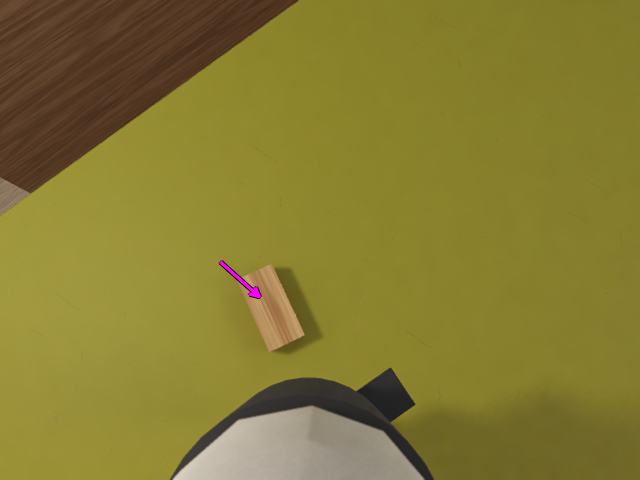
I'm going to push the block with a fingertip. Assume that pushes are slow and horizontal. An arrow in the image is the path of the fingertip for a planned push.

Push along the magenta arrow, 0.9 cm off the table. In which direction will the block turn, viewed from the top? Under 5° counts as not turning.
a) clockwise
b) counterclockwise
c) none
c
